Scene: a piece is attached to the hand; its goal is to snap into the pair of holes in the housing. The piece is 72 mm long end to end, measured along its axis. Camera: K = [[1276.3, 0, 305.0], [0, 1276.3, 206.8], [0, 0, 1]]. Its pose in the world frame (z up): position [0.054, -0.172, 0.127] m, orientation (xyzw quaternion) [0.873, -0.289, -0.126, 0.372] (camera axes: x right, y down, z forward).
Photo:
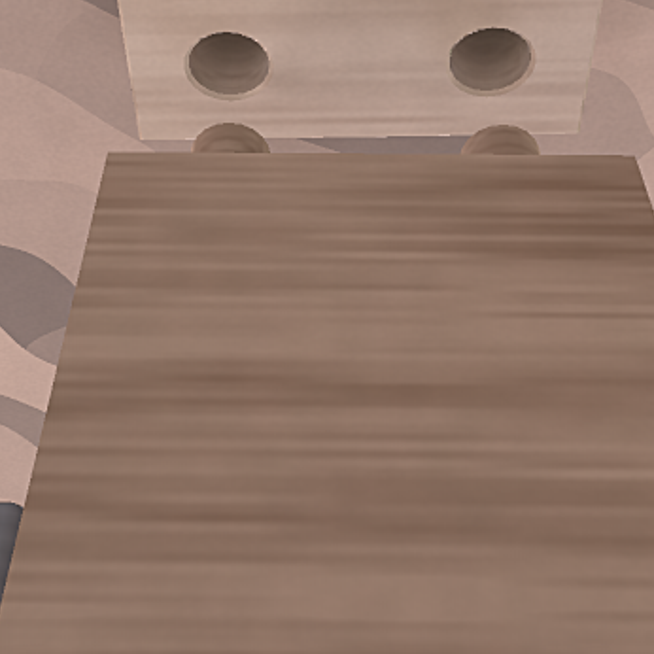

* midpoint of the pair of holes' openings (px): (359, 64)
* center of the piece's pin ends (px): (364, 154)
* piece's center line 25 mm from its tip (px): (371, 303)
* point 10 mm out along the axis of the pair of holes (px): (361, 124)
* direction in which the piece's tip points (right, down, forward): [0.01, -0.60, 0.80]
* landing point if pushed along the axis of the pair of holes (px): (362, 95)
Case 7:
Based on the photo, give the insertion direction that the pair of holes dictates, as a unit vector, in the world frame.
[0.00, 0.00, -1.00]
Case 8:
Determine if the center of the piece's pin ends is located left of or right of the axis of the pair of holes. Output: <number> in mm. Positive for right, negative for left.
0.2
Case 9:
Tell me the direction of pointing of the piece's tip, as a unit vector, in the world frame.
[-0.09, -0.13, -0.99]
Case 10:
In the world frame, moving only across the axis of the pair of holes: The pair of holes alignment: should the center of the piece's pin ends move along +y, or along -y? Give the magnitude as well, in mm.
4.0 mm +y
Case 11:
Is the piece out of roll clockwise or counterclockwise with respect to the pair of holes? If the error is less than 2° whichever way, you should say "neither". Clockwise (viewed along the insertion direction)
neither
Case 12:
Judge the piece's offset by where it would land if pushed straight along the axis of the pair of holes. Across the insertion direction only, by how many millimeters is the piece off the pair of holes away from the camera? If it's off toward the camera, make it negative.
+4.7 mm
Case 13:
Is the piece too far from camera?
Yes
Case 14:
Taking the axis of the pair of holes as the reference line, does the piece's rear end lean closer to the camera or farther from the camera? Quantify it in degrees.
9° closer
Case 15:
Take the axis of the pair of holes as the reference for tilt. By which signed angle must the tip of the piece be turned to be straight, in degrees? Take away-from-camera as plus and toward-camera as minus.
-9°
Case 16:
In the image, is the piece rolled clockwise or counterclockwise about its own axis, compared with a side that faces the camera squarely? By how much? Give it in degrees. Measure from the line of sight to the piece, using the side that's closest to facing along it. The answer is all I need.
4° clockwise
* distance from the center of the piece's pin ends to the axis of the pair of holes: 4.7 mm
